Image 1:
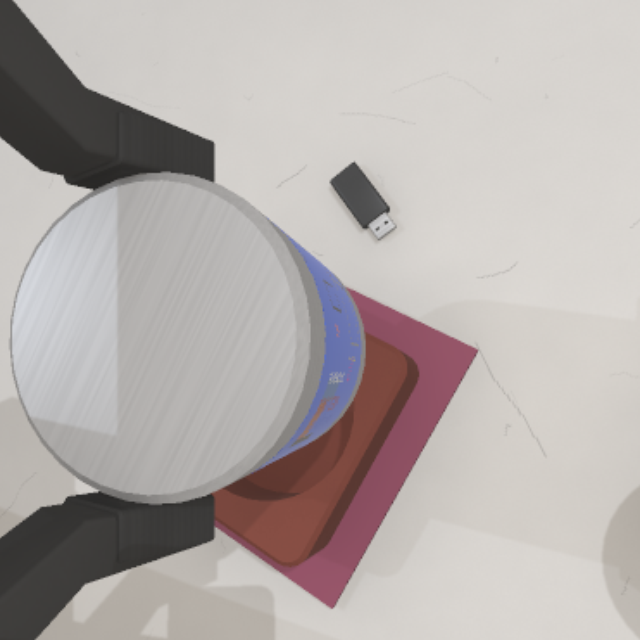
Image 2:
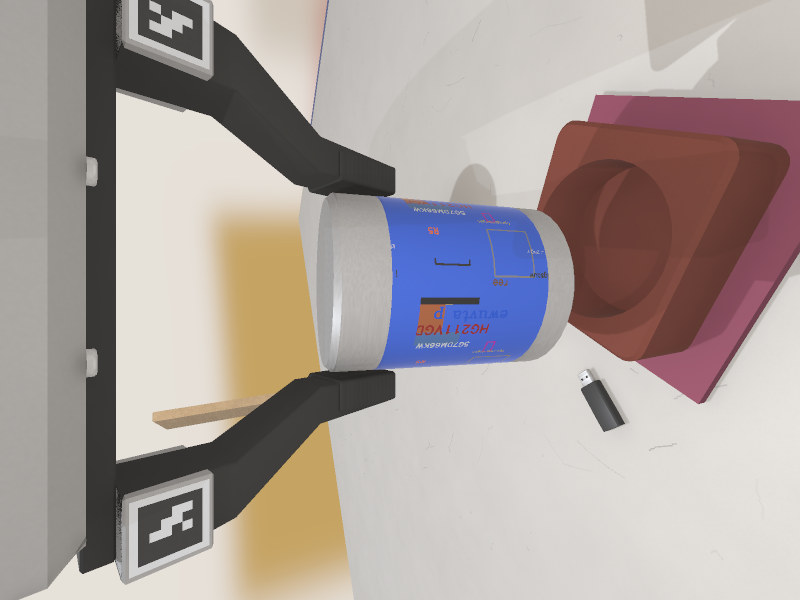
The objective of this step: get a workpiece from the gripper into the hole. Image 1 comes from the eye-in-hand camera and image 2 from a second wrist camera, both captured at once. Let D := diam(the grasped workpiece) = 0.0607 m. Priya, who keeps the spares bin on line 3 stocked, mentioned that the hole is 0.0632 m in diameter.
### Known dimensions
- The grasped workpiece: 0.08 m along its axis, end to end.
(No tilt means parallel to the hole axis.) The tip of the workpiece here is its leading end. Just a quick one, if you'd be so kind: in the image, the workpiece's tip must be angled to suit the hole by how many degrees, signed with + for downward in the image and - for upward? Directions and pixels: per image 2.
-3.9°
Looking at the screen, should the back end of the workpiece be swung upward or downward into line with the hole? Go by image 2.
downward
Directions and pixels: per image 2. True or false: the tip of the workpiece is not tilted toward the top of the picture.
True
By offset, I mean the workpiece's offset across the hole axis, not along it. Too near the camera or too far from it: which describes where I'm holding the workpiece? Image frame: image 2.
Too far from it.
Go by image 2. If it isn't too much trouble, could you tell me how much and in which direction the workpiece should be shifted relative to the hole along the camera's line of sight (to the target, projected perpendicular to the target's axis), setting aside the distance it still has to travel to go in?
9.3 mm toward the camera
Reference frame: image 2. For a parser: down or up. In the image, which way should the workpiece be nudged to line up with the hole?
up
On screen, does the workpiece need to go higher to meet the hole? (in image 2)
Yes
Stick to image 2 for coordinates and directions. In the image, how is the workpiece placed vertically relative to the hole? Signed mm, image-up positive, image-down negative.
-16.8 mm
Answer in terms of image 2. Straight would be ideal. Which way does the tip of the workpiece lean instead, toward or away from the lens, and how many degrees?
Toward the lens, 5.1°
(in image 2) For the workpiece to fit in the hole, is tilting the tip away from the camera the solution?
Yes
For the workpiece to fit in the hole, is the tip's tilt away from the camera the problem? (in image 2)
No
